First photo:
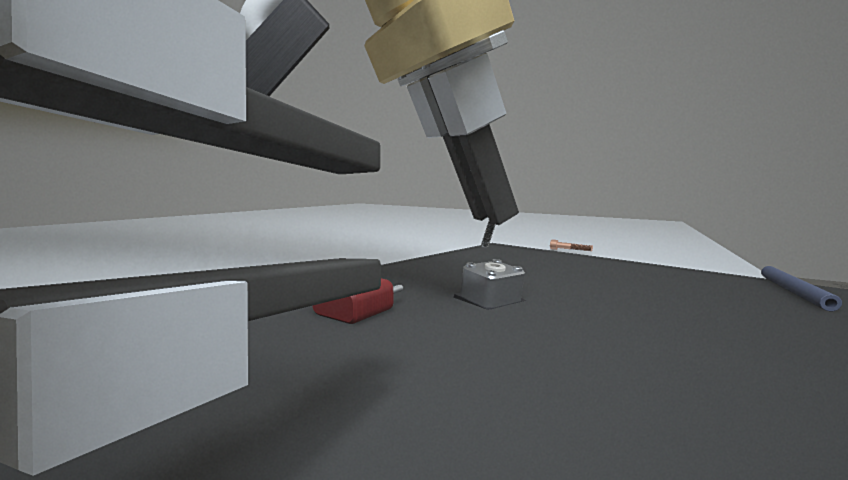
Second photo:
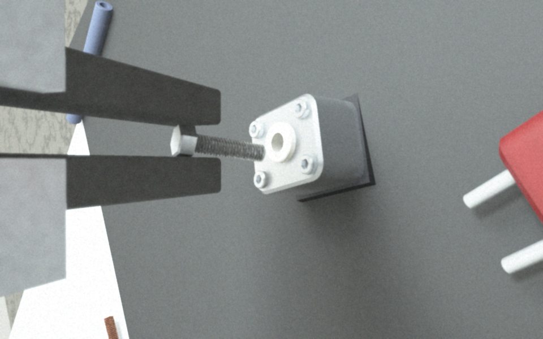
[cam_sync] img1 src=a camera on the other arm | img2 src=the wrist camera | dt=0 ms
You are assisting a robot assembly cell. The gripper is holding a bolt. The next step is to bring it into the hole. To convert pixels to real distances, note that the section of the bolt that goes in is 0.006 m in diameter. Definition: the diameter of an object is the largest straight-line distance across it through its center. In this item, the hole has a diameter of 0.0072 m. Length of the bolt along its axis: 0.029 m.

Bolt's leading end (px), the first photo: (484, 246)
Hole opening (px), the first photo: (495, 265)
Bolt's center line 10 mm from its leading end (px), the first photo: (488, 232)
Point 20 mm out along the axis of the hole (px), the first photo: (498, 237)
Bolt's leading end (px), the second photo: (261, 153)
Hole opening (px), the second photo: (277, 142)
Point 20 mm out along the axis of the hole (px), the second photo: (229, 137)
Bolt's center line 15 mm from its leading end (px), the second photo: (219, 146)
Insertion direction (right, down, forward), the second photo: [0.78, 0.04, 0.62]
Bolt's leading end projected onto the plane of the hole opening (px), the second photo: (290, 155)
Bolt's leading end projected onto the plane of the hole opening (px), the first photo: (482, 263)

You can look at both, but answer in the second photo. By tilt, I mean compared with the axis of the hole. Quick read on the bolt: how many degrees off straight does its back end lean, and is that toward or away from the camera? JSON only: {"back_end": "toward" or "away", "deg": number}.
{"back_end": "away", "deg": 10}

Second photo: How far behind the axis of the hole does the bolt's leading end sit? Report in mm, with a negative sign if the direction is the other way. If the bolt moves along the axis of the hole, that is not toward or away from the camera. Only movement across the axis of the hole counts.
-8

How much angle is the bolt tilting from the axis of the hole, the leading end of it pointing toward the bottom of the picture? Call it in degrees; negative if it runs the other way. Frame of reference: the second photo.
4

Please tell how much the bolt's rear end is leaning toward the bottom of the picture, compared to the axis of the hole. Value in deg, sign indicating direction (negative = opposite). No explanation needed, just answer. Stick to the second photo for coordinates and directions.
-4
